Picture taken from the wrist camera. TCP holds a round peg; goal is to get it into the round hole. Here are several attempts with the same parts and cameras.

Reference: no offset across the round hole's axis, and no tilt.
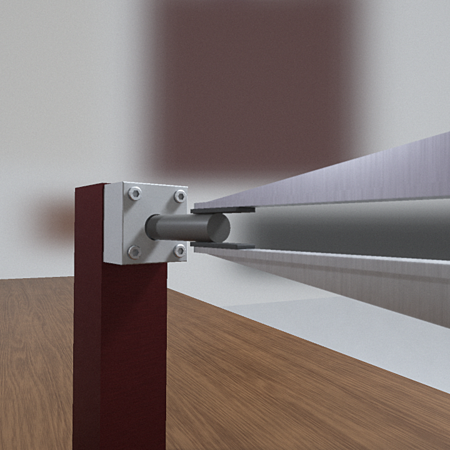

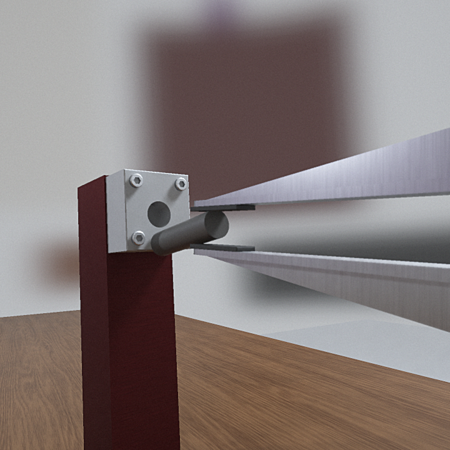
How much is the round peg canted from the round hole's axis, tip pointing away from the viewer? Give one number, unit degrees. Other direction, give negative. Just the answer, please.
+2

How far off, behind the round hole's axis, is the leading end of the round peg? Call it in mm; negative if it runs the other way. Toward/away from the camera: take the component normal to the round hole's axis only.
-2

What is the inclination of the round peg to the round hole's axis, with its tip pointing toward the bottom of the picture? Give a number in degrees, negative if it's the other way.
+6

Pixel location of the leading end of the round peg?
(161, 243)

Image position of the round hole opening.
(159, 214)
